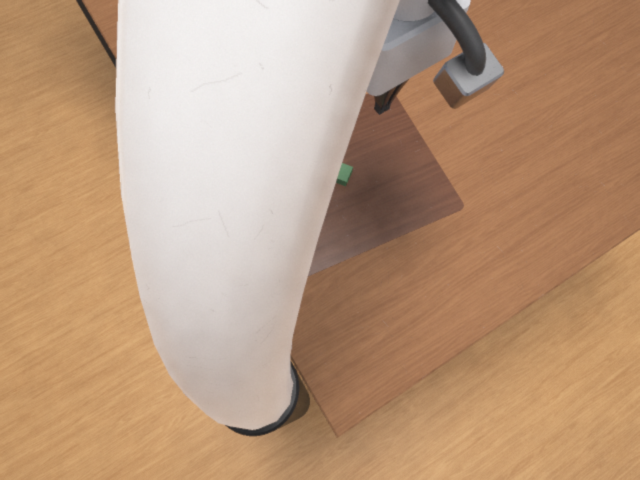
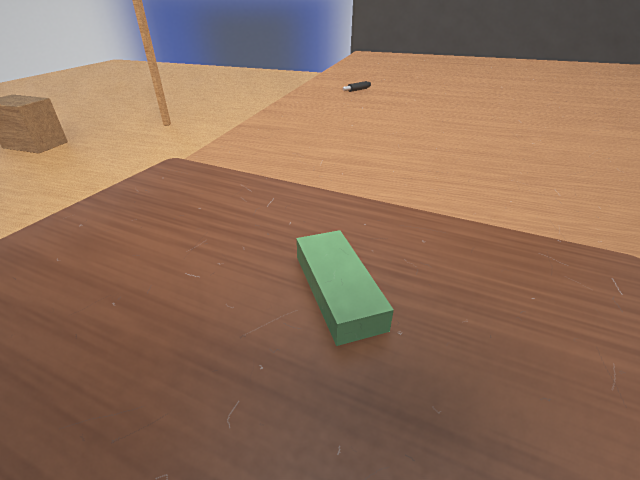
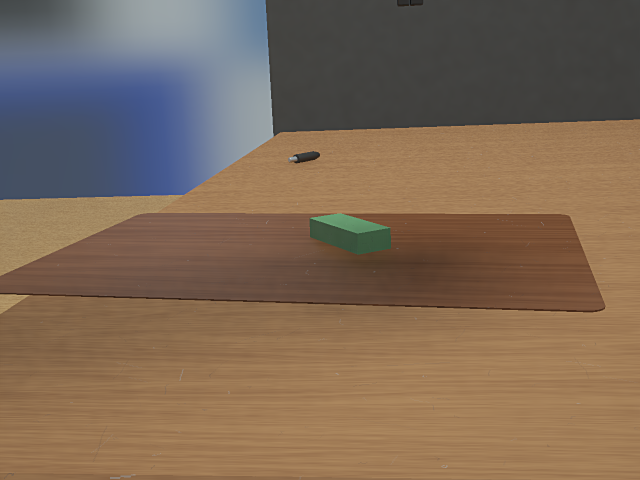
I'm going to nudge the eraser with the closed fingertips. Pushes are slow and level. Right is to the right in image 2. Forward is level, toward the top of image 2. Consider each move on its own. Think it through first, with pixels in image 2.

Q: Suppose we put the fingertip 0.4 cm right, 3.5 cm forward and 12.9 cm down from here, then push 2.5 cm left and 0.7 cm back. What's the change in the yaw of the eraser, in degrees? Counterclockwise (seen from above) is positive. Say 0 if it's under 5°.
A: Center of mass: (338, 280)
Path: (414, 292) to (358, 304)
Looking along the push, its line passes 1.5 cm left of the center of mass.
Pushing on the left turns it clockwise.
Answer: -26

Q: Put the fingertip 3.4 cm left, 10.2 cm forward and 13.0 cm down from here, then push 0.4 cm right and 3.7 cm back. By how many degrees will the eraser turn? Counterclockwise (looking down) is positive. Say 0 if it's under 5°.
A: Center of mass: (338, 280)
Path: (322, 212) to (331, 251)
The line of the push goes through the center of mass.
That leaves almost no lever to turn it.
Answer: 0
